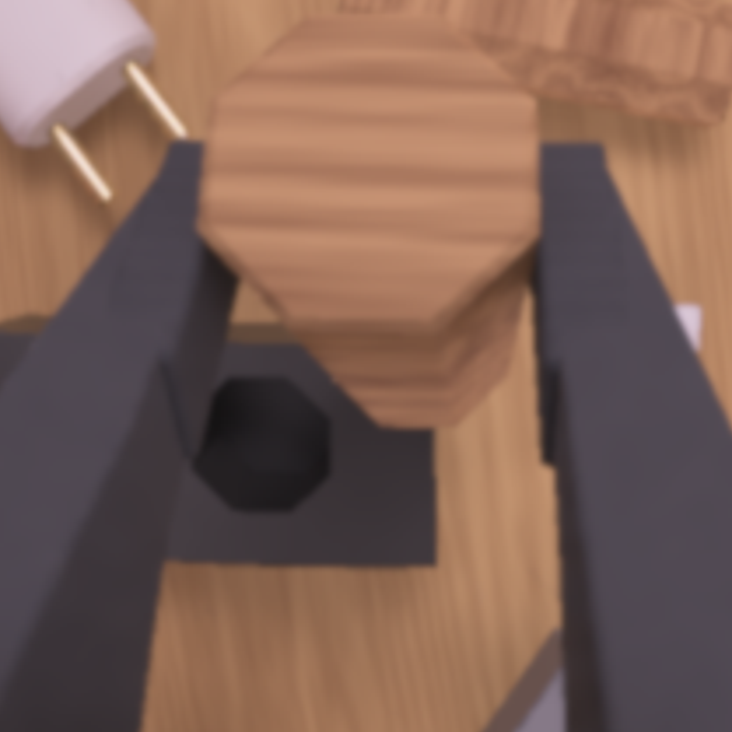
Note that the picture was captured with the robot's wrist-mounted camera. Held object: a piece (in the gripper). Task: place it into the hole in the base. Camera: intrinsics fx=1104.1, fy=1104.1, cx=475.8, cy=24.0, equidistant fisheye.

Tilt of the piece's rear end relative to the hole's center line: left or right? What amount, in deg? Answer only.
left, 4°
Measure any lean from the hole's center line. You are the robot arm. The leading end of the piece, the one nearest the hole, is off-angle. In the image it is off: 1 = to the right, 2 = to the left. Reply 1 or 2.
1
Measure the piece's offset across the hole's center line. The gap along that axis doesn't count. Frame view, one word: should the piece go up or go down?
down
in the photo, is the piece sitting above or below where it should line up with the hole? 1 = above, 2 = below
1
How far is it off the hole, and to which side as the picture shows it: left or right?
26.7 mm to the right
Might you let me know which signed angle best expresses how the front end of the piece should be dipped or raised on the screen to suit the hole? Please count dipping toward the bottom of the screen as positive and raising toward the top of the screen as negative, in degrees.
-16°
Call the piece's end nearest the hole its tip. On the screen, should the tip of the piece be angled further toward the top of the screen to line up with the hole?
Yes
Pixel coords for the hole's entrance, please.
(259, 445)
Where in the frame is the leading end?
(419, 340)
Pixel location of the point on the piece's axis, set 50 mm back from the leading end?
(393, 251)
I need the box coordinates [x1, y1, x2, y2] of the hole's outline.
[189, 376, 331, 513]
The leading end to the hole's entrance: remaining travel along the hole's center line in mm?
Unclear when looking along the axis: probably 36 to 56 mm. A look from the side would help.
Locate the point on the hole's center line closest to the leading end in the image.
(226, 504)
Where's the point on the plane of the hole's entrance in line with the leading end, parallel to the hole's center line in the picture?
(415, 312)
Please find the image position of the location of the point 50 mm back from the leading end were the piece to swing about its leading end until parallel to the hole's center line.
(430, 407)
